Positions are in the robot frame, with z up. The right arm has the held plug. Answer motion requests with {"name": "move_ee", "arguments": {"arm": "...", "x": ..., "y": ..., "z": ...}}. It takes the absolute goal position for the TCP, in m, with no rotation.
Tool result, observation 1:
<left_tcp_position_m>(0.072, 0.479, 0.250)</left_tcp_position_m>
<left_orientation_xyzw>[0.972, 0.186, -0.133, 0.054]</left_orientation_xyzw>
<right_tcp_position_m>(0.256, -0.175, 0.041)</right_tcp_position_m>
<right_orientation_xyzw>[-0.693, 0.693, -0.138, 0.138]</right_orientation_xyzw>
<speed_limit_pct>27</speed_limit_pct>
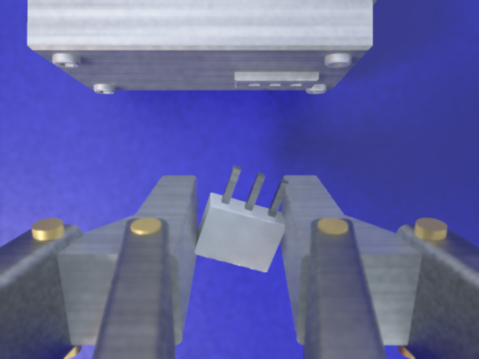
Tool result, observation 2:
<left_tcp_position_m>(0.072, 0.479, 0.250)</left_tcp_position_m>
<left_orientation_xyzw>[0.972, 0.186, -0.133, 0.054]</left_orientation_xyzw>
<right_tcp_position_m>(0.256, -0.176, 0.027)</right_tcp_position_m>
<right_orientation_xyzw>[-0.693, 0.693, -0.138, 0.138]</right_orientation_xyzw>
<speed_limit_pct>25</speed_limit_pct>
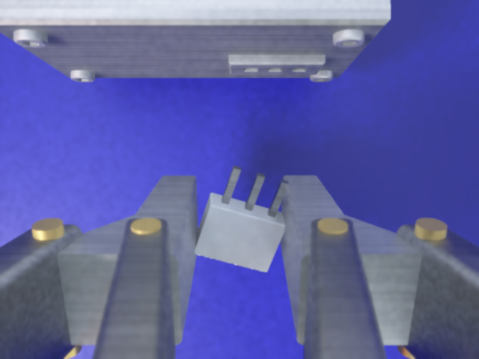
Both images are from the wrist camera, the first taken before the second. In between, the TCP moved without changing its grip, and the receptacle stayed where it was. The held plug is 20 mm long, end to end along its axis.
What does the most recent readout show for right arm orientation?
[-0.693, 0.693, -0.138, 0.138]
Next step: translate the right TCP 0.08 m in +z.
{"name": "move_ee", "arguments": {"arm": "right", "x": 0.256, "y": -0.176, "z": 0.107}}
